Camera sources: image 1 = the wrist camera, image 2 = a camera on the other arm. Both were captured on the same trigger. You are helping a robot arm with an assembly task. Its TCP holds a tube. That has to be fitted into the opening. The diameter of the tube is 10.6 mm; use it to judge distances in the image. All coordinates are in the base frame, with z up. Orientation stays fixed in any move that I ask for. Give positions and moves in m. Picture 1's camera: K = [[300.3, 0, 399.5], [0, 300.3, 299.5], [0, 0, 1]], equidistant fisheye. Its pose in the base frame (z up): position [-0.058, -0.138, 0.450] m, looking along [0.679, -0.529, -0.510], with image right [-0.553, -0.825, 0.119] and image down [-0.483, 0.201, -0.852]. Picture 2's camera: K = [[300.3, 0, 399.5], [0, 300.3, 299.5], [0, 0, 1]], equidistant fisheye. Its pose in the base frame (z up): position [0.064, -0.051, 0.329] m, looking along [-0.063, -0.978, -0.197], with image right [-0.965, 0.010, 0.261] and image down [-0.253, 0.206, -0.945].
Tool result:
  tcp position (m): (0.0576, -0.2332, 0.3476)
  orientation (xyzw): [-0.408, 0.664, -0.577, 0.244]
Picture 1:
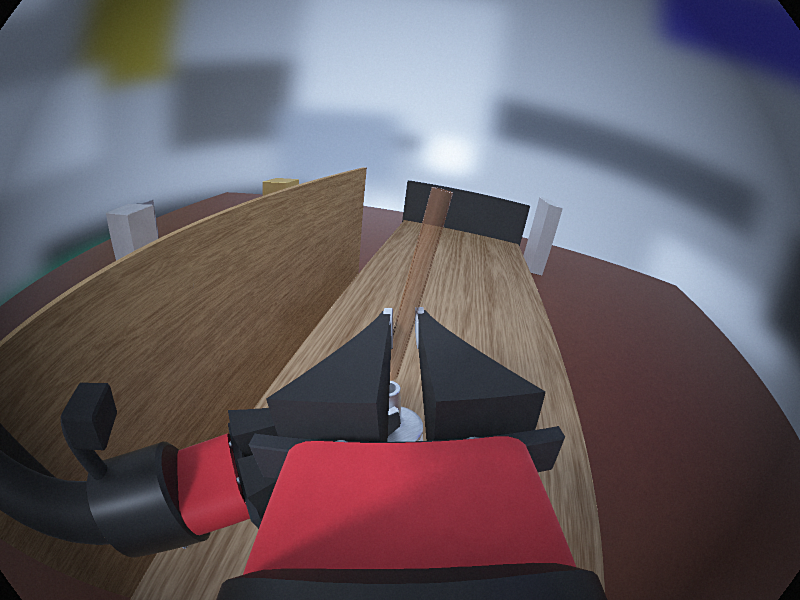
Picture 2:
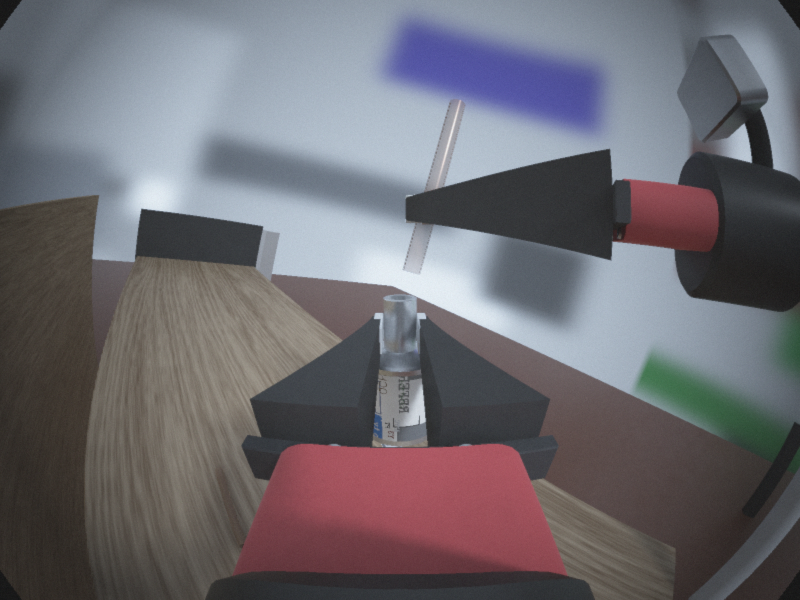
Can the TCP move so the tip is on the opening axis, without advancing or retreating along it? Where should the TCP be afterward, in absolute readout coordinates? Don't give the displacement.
(0.0639, -0.2334, 0.3459)
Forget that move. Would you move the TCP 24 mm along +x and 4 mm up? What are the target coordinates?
(0.0816, -0.2332, 0.3516)
